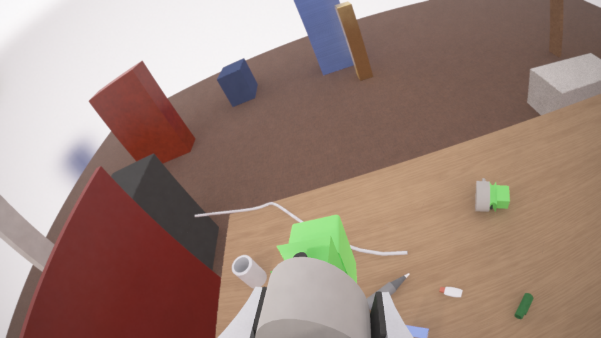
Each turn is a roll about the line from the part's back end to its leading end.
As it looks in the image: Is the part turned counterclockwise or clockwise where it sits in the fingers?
Counterclockwise
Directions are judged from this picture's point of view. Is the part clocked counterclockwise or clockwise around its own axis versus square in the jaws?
Counterclockwise
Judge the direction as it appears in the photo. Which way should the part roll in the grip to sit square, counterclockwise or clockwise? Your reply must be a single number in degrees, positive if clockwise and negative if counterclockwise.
19
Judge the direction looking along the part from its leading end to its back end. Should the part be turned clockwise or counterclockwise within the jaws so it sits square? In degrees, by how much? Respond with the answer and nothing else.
19 deg counterclockwise
